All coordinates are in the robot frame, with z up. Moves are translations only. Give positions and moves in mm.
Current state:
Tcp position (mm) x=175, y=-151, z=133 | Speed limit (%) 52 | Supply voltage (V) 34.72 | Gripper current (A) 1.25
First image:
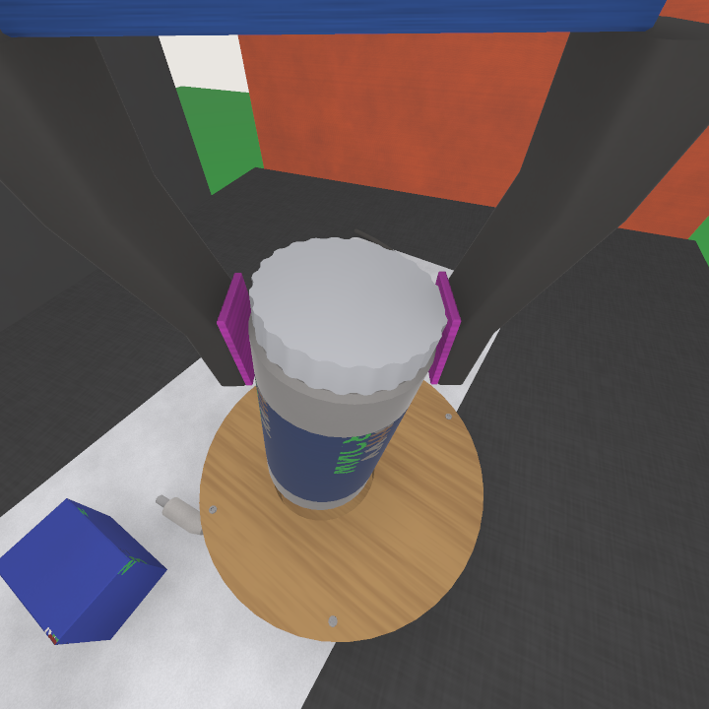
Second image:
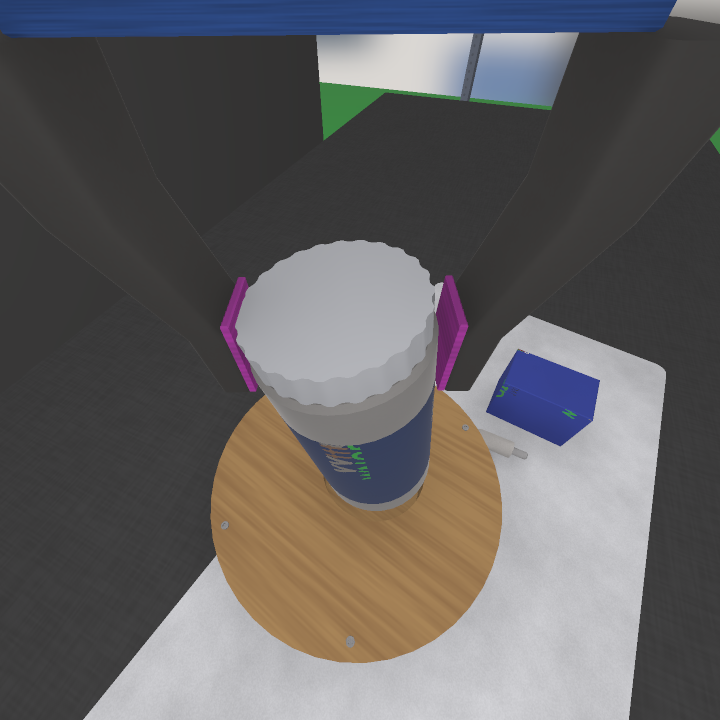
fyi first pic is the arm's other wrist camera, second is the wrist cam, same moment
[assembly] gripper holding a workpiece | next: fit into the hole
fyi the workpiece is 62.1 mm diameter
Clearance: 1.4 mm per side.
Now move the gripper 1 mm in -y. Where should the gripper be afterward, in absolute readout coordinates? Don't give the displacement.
x=175, y=-152, z=133
